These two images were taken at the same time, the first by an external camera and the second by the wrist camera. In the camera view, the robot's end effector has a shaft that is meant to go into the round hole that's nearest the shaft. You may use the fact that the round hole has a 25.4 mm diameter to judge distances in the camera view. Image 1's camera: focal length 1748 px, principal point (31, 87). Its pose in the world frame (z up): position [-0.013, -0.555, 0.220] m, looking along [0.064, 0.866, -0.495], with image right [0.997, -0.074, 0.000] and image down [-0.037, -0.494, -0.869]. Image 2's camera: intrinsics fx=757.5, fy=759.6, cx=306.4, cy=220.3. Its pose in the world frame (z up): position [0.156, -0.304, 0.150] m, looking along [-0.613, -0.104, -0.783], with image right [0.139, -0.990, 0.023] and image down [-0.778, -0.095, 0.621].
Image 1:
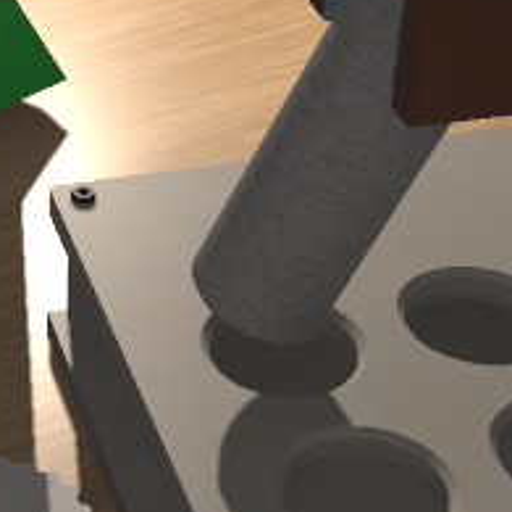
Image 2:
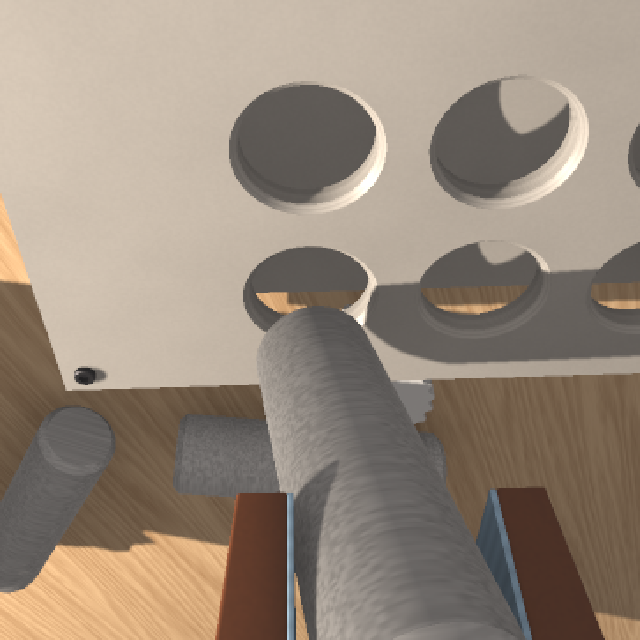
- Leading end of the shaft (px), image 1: (250, 302)
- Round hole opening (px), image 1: (283, 343)
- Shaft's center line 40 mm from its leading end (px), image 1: (364, 115)
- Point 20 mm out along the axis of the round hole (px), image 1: (292, 245)
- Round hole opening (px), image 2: (310, 297)
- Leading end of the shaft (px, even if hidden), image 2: (312, 355)
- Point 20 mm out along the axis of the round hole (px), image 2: (313, 372)
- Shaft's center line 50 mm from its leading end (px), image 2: (370, 519)
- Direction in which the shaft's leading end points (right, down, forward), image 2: [-0.15, -0.29, 0.94]
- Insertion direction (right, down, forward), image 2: [-0.02, -0.62, 0.78]
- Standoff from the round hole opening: 9.8 mm
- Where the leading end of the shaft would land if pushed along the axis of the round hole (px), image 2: (311, 320)
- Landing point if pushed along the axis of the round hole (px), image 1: (246, 349)

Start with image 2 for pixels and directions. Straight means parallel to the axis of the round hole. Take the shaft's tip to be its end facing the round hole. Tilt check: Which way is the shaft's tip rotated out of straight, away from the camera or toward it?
The tip is rotated 21° away from the camera.

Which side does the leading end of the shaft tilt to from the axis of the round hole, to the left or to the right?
Left

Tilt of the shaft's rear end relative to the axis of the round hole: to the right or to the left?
Right

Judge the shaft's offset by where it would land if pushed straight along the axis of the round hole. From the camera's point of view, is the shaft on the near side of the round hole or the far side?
The far side.

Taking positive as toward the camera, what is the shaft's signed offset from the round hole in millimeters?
-6.6 mm

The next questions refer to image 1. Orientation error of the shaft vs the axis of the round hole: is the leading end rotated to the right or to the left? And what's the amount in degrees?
Left, 22°
